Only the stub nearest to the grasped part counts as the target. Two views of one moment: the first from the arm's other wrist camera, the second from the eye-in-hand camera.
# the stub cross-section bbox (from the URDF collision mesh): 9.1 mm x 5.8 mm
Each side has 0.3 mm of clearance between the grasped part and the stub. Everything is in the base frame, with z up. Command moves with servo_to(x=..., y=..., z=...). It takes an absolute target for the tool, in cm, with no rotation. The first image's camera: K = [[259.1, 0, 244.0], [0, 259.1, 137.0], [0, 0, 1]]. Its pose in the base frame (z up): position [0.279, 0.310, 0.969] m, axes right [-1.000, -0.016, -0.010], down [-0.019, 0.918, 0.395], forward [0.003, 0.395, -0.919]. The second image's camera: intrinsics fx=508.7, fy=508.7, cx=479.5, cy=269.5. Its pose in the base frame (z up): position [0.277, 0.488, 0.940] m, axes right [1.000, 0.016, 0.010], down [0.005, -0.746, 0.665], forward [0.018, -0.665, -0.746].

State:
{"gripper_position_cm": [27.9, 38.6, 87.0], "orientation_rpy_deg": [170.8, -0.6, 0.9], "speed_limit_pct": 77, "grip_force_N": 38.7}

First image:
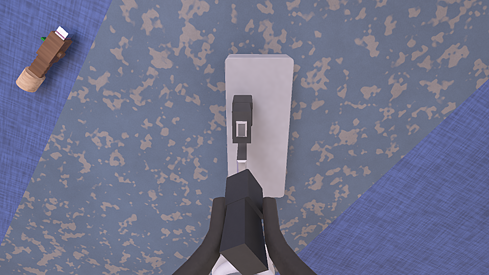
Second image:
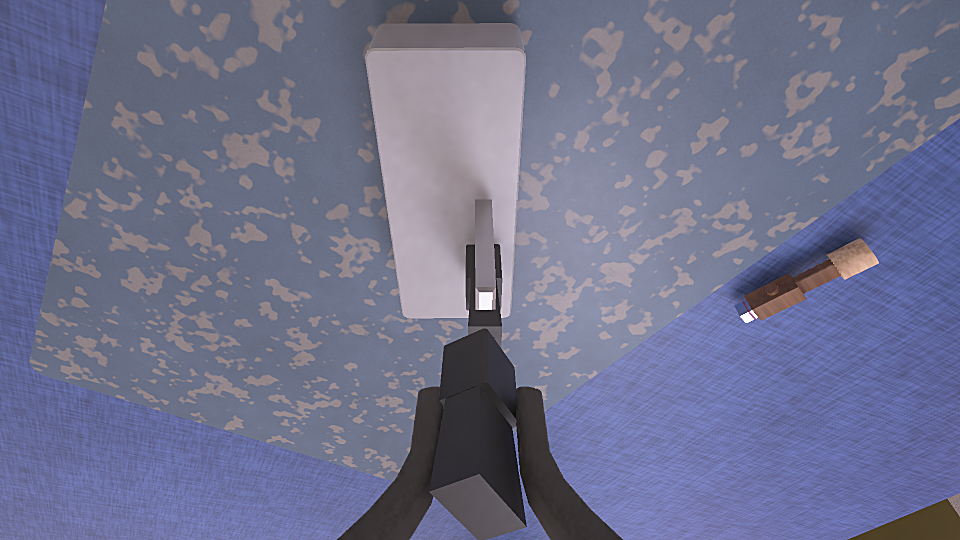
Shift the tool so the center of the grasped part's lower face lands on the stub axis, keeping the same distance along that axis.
servo_to(x=28.1, y=38.8, z=87.0)
